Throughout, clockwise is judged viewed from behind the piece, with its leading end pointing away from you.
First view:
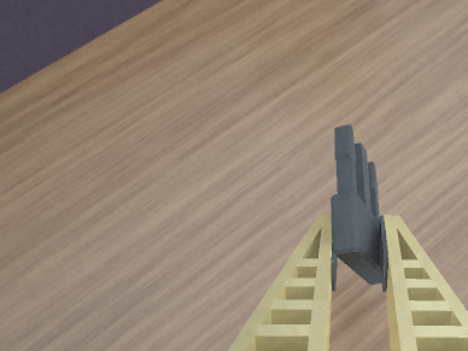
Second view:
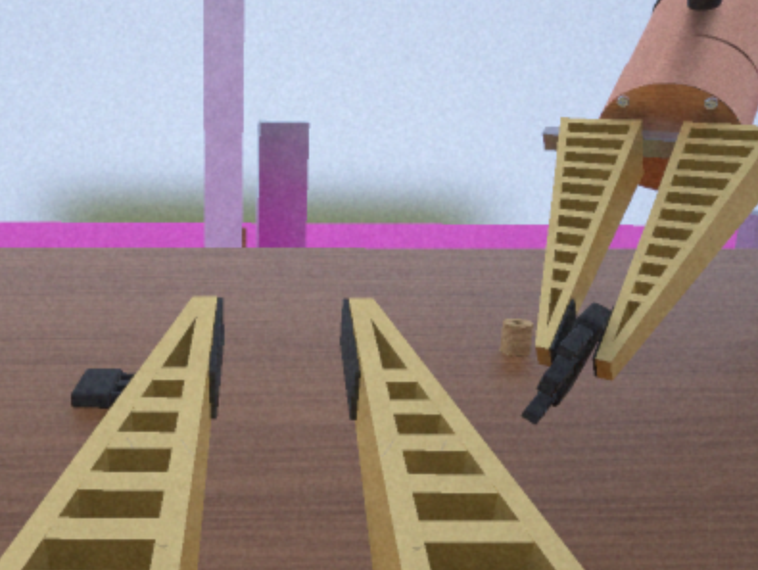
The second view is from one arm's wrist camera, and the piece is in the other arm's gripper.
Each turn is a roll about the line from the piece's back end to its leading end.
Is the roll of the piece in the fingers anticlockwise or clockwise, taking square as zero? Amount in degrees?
20° anticlockwise
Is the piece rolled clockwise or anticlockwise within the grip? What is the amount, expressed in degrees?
20° anticlockwise
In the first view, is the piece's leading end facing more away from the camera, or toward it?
Away
